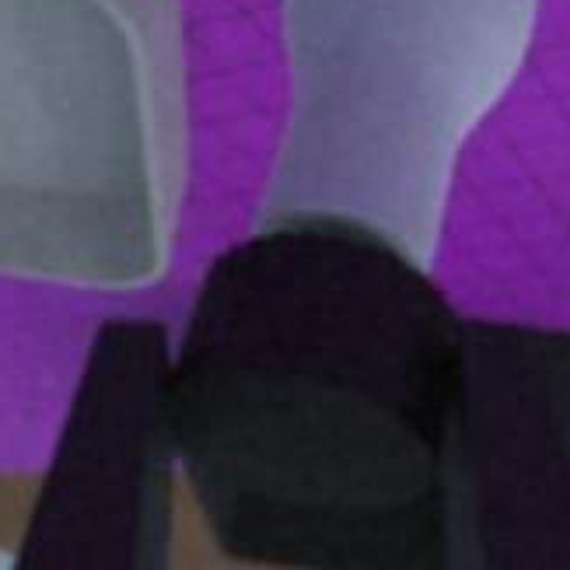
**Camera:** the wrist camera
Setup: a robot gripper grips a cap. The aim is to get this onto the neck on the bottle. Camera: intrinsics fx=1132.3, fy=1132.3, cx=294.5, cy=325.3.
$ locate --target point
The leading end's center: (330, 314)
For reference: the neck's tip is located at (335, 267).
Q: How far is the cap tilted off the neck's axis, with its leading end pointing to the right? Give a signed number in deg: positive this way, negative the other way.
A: 0
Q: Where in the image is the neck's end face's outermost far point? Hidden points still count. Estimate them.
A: (323, 314)
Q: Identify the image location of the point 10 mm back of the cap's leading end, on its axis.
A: (306, 404)
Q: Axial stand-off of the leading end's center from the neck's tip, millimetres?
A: 6 mm
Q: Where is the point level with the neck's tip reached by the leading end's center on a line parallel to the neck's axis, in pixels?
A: (343, 268)
